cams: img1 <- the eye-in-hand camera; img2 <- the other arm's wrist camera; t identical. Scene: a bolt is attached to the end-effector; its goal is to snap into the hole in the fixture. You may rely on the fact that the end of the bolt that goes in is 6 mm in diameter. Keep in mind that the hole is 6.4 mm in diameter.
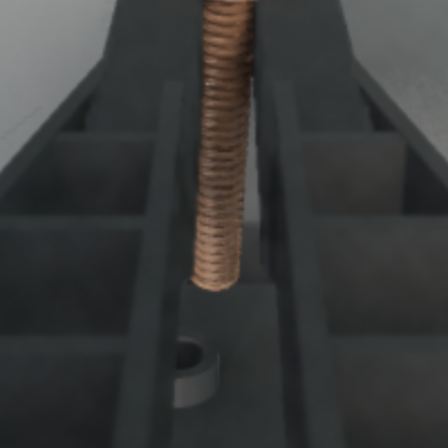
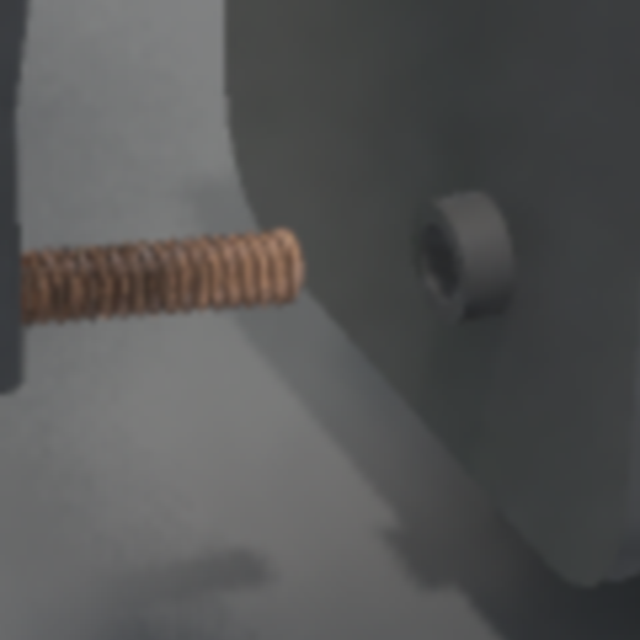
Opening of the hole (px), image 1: x=179, y=352
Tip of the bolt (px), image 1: x=214, y=274
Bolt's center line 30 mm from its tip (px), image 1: x=226, y=53
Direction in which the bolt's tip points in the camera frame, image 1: [-0.05, 0.89, 0.44]
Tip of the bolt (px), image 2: x=288, y=267
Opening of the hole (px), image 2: x=439, y=263
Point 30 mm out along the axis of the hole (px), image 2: x=81, y=346
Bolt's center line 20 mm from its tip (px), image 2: x=46, y=286
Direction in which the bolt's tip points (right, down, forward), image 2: [0.94, -0.12, 0.33]
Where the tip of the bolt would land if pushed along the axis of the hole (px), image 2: x=415, y=238
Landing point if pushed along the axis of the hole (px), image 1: x=214, y=352
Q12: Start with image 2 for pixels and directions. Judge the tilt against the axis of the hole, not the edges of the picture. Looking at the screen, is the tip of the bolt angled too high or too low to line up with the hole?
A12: Too low
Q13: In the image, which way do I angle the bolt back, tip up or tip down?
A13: Tip up
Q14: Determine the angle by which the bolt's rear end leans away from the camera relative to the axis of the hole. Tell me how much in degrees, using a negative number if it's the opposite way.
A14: -1.5
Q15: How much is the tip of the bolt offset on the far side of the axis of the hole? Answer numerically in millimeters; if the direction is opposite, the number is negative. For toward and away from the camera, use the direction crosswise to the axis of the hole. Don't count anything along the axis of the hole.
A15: 3.5
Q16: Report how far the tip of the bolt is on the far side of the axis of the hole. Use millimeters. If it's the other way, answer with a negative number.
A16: 3.5
